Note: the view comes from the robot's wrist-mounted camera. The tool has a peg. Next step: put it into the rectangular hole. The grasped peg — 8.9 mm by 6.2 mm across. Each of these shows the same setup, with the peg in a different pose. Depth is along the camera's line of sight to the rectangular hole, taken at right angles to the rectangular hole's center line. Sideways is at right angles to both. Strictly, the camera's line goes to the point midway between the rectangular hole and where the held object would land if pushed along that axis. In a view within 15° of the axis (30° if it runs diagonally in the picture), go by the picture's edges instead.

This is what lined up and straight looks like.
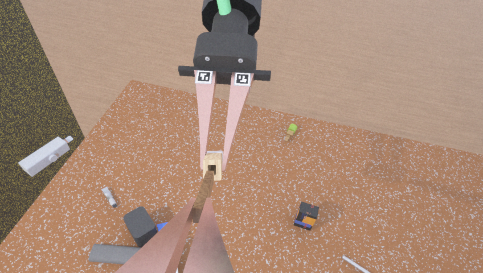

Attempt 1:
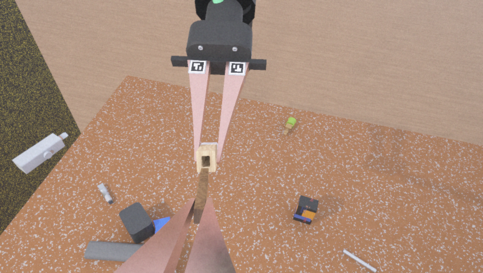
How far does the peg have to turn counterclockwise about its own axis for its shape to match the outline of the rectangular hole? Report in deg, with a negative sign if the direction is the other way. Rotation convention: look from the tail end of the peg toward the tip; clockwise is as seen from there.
2.2

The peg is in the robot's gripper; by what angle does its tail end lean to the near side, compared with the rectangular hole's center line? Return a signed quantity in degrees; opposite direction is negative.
-0.3

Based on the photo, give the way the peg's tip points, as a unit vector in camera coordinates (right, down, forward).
[-0.07, -0.20, 0.98]

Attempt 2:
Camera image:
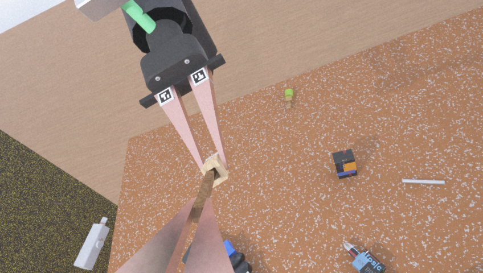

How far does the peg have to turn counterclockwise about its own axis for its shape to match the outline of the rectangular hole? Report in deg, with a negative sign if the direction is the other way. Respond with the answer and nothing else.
32.2

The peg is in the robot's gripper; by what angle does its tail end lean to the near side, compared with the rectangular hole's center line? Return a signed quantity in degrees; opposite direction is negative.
-0.4

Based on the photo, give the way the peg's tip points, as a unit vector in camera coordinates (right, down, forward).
[0.00, -0.16, 0.99]

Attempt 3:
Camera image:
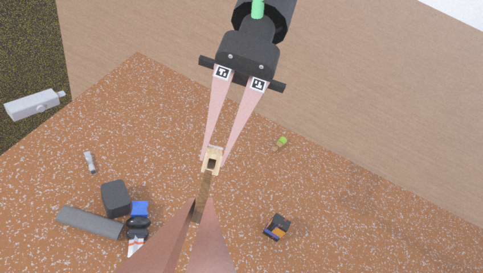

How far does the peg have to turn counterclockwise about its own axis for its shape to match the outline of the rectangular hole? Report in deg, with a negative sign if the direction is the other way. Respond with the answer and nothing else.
2.6

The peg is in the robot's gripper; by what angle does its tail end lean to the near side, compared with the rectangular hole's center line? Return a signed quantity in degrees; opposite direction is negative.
0.0

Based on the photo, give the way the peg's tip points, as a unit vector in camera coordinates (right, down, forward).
[-0.04, -0.17, 0.98]

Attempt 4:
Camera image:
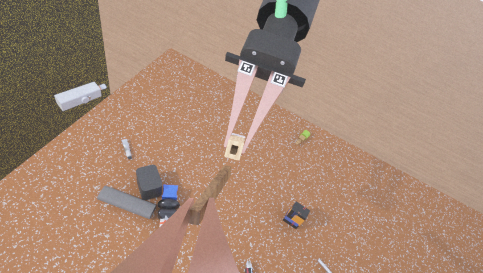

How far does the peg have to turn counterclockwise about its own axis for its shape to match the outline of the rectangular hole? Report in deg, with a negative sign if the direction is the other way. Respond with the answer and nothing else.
-9.4

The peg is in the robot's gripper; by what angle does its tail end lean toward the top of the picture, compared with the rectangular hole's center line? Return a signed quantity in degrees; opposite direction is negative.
-3.1

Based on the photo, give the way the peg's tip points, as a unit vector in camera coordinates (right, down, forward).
[0.20, -0.24, 0.95]

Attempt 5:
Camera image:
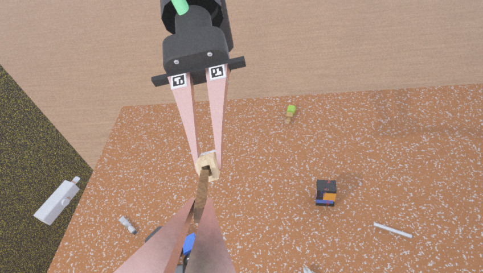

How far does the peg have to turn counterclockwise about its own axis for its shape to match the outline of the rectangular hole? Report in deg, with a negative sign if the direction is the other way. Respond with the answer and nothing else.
15.6

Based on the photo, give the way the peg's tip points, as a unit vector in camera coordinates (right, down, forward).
[-0.07, -0.18, 0.98]

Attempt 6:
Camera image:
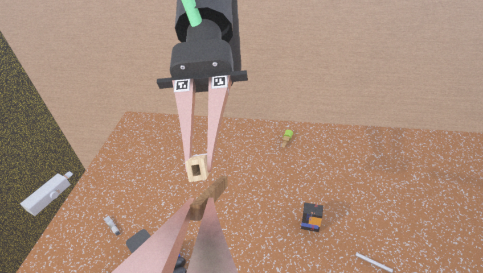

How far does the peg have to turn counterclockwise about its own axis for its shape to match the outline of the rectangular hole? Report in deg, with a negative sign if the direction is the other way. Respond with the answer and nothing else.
8.3

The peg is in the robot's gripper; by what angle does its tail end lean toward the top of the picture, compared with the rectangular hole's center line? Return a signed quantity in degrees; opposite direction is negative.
-0.9

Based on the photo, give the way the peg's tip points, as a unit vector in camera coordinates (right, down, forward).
[0.16, -0.09, 0.98]

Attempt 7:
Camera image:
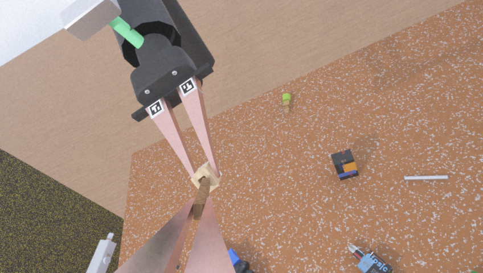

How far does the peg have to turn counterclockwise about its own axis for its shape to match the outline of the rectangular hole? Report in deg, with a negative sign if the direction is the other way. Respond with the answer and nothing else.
36.2

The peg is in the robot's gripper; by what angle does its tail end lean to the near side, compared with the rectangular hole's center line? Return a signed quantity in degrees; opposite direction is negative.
5.2

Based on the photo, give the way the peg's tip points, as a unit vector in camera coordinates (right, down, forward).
[-0.05, -0.06, 1.00]
